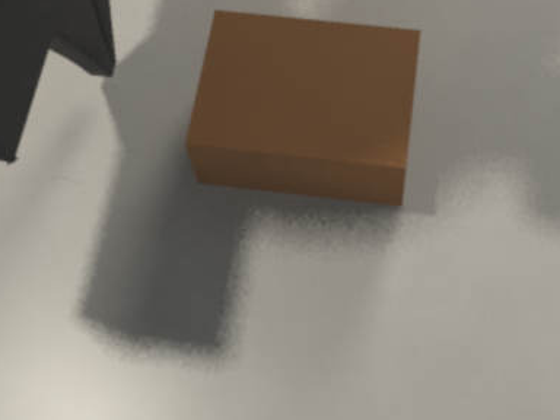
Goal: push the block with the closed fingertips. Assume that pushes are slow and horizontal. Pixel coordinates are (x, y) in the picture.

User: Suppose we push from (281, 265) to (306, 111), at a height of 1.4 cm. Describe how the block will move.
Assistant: It slides along with almost no turn.
